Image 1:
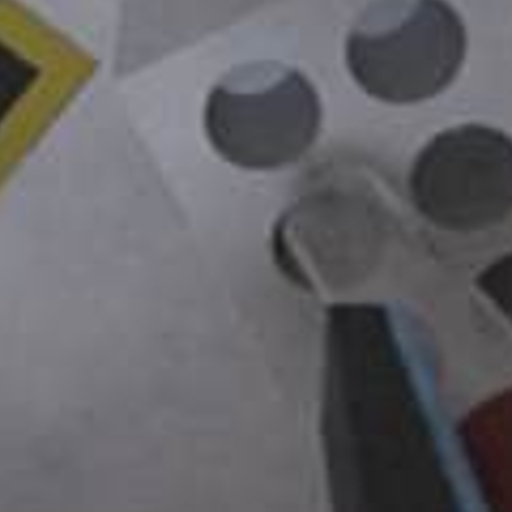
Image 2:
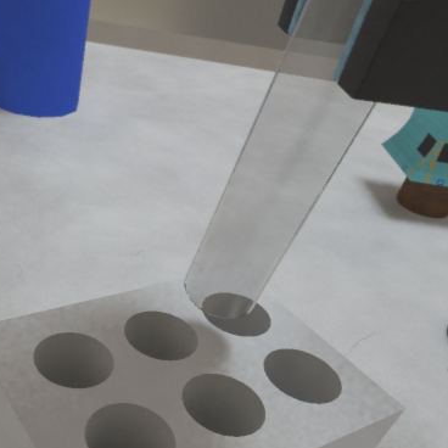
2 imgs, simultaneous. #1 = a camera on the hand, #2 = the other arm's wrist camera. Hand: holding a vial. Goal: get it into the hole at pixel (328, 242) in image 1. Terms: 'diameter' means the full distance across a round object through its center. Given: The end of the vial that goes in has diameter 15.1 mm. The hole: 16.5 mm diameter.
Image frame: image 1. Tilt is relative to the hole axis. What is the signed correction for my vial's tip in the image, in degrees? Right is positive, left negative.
9°

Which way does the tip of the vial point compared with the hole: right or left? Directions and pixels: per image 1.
Left

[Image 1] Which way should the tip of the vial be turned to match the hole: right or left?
Right

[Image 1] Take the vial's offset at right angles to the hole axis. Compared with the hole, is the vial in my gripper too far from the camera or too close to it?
It's too close to the camera.

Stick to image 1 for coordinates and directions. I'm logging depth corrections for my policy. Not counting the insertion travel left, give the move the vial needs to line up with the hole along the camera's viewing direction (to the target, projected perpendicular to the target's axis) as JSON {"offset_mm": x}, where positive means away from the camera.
{"offset_mm": 9.2}
